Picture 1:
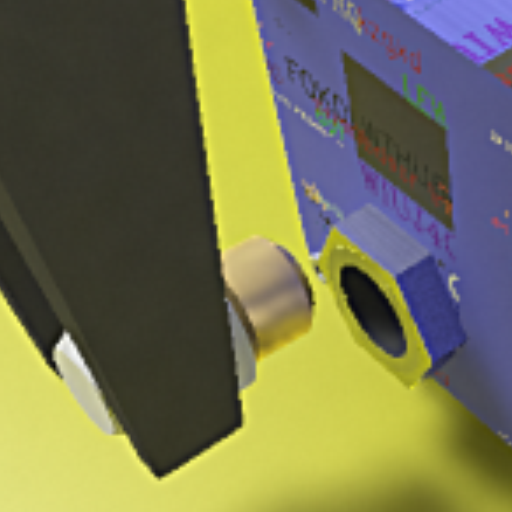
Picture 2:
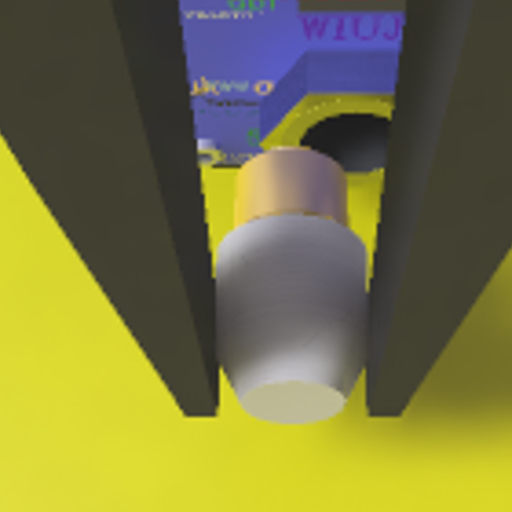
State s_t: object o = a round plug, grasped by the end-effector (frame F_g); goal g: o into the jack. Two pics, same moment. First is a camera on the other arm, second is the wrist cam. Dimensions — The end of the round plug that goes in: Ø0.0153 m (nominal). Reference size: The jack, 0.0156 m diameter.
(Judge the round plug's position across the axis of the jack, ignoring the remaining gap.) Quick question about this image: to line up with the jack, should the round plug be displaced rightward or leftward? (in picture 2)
It should be displaced rightward.
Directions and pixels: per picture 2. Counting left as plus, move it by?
-9 mm
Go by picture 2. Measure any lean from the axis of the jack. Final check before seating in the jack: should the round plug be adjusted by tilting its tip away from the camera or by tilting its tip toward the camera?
It should be adjusted by tilting its tip 5° toward the camera.
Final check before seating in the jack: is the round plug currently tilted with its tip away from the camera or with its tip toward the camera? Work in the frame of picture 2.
It is tilted with its tip 5° away from the camera.
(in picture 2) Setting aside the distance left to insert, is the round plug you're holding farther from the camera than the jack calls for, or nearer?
Nearer
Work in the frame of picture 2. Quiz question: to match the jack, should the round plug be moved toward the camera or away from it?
Away from it
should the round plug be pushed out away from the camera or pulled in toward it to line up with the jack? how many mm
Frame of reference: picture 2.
pushed out away from the camera, 5 mm
